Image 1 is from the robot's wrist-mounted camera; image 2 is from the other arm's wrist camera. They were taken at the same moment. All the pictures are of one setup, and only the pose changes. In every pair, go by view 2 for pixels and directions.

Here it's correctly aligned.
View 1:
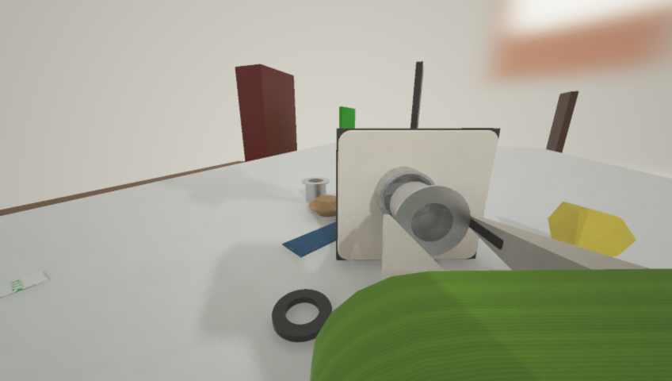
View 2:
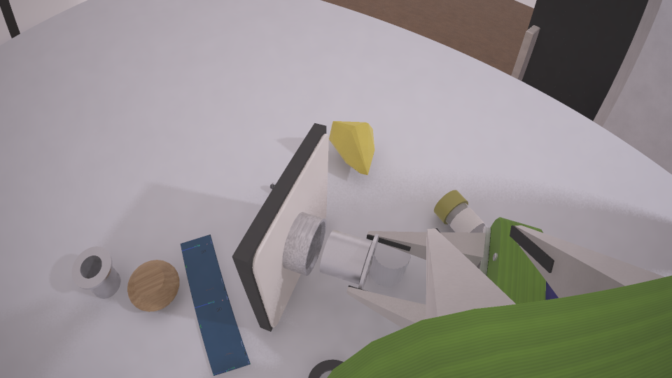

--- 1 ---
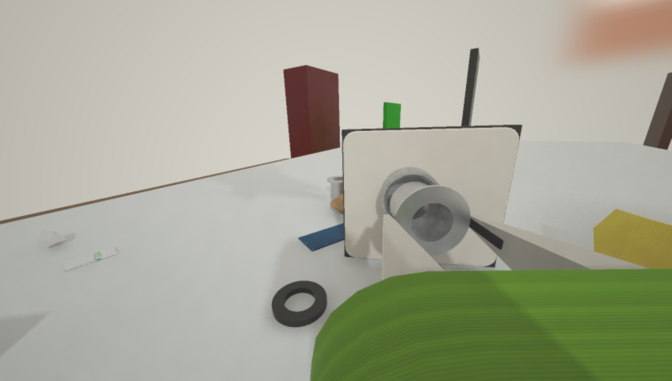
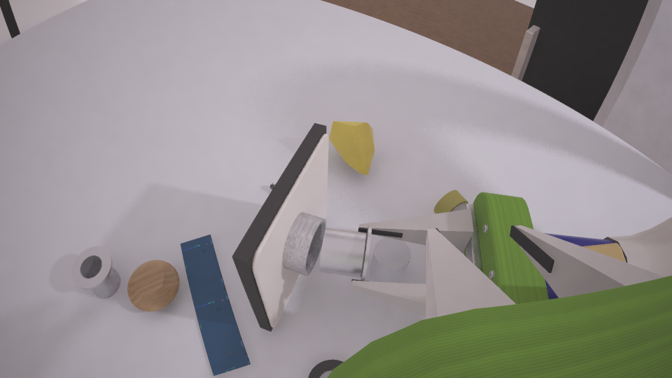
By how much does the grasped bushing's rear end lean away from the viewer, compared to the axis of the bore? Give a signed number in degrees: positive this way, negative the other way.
5
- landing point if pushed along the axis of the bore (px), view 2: (315, 247)
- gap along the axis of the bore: 5.1 mm
